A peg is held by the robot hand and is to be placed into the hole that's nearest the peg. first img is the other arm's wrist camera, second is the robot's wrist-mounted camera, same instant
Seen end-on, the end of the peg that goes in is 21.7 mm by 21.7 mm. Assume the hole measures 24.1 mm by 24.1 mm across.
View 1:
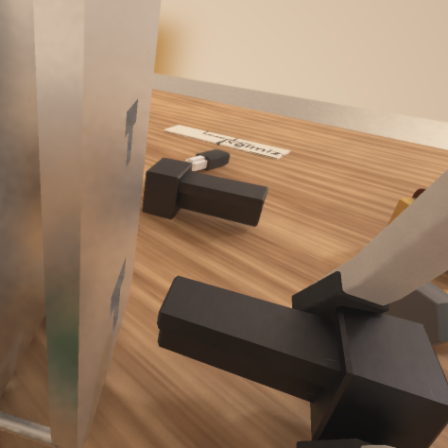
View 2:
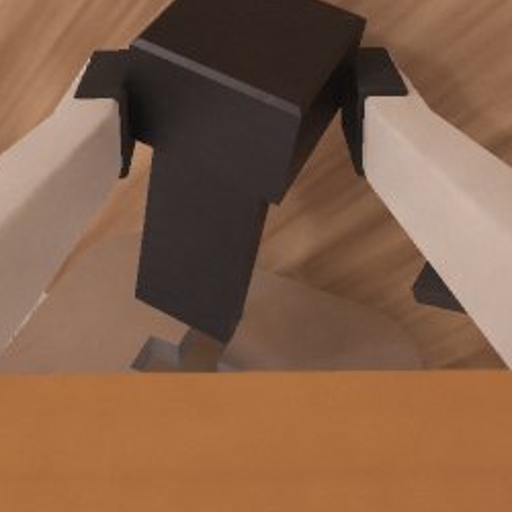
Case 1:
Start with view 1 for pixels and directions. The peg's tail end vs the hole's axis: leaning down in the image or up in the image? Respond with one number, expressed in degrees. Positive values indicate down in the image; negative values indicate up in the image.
+6
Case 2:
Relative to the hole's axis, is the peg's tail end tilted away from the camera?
No
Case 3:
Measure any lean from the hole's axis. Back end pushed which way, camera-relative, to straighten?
Away from the camera.
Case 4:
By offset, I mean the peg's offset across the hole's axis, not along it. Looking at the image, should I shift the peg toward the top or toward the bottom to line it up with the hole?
Shift it toward the top of the image.
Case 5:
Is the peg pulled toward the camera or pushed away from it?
pushed
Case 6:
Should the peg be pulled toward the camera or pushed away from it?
pulled
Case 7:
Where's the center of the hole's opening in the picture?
(117, 302)
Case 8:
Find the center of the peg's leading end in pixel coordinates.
(163, 316)
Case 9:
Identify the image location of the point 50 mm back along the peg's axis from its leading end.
(326, 370)
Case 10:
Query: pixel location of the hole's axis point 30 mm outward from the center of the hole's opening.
(204, 320)
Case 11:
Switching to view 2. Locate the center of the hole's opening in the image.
(203, 345)
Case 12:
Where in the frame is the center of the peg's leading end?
(203, 287)
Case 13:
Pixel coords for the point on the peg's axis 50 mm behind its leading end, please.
(236, 120)
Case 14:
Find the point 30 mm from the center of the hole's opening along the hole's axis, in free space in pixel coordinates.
(199, 253)
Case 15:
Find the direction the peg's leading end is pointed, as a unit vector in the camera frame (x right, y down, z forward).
[-0.14, 0.76, 0.63]
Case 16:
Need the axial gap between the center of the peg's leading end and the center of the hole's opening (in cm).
1.64 cm
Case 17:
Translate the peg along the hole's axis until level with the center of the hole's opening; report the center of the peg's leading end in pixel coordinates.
(204, 335)
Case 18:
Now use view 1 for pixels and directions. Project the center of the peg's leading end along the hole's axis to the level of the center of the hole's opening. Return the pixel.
(117, 306)
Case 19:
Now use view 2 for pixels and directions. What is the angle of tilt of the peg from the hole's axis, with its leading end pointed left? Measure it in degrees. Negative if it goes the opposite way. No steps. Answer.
+8
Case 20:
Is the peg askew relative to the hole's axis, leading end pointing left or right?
Left
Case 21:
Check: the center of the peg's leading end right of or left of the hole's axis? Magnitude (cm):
Right, 0.05 cm
